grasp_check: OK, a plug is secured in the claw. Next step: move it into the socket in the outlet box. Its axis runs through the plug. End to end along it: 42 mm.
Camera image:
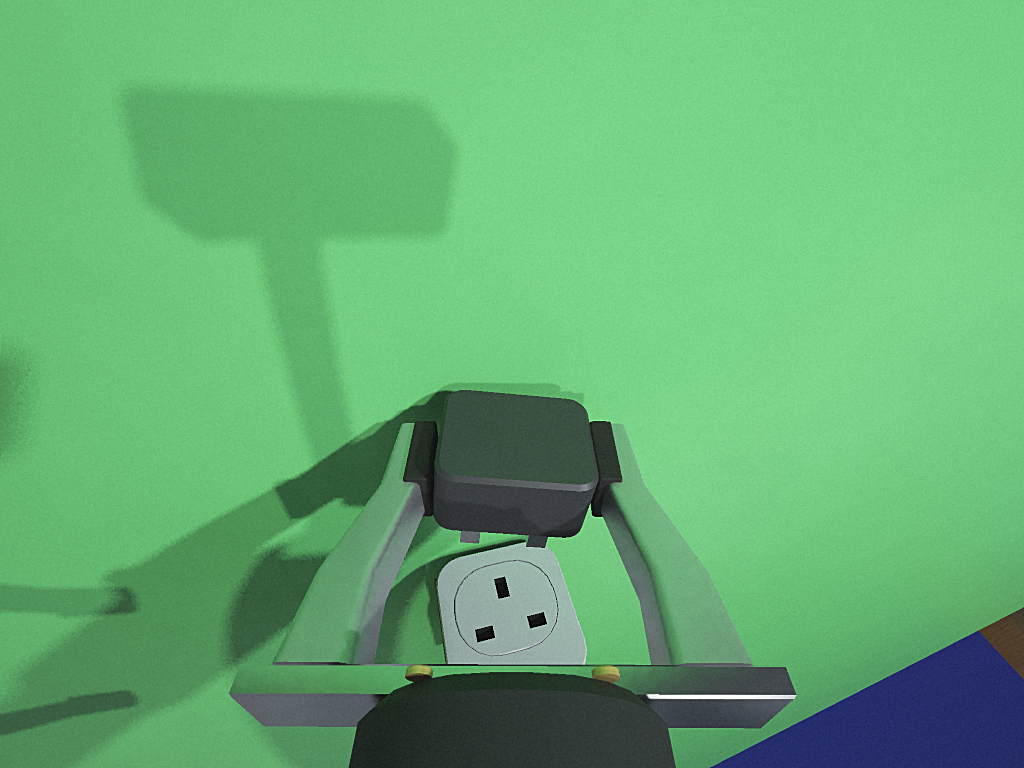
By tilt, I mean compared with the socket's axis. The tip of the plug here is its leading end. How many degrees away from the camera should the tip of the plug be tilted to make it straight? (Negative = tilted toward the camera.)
2°
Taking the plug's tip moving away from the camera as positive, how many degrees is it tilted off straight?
-2°
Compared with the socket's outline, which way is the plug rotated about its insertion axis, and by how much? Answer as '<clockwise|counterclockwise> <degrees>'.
clockwise 14
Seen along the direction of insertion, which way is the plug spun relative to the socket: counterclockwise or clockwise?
It's spun clockwise.
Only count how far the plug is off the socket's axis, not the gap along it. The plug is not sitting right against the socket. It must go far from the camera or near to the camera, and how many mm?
Near to the camera, by 3 mm.
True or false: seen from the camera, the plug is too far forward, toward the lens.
False
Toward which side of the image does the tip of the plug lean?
Left
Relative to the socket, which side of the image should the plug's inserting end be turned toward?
Right
